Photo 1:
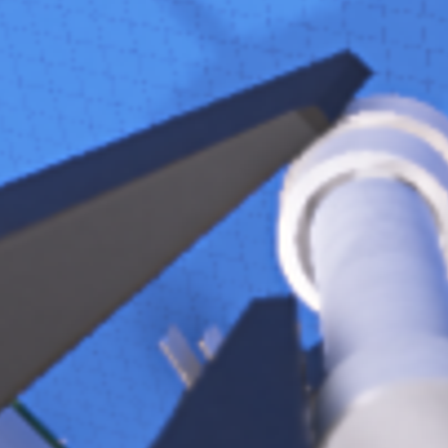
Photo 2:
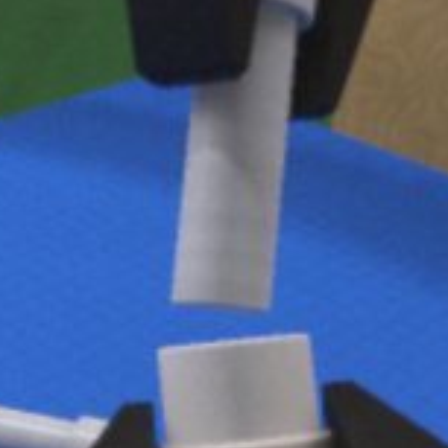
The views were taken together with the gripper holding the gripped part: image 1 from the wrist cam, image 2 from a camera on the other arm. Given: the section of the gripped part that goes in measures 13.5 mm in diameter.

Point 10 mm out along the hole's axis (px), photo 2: x=224, y=268
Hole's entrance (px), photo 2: x=232, y=341
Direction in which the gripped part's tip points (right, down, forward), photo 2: [-0.10, 0.99, -0.12]

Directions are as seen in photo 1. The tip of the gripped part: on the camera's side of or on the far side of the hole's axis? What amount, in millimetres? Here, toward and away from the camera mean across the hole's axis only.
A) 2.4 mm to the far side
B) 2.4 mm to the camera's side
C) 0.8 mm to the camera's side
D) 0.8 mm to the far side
B
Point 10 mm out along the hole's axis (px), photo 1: x=360, y=269

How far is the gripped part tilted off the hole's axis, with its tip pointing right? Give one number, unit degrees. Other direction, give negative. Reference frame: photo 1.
-11.3

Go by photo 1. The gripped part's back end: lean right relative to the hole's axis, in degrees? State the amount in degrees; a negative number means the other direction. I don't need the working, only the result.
11.3
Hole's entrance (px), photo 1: x=369, y=242

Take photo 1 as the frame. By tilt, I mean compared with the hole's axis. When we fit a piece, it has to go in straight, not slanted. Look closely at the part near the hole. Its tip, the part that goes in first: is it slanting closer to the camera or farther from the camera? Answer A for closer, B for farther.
A

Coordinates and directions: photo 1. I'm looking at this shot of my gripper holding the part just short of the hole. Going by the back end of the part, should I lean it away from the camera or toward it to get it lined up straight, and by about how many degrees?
Toward the camera, 4.1°
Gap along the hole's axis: 4.9 mm
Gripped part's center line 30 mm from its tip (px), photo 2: x=241, y=96
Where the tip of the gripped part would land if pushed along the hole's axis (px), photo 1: x=376, y=222
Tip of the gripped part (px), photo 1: x=372, y=235
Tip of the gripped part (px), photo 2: x=220, y=307
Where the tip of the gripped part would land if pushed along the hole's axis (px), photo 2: x=224, y=342
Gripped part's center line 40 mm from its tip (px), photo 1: x=411, y=417

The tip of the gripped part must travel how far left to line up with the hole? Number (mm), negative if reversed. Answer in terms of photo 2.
-1.2

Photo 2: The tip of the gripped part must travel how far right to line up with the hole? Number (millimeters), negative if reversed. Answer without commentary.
1.2

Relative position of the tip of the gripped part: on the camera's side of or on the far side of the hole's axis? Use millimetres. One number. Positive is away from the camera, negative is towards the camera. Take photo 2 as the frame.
2.1

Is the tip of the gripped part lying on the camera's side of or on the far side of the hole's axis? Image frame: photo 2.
Far side
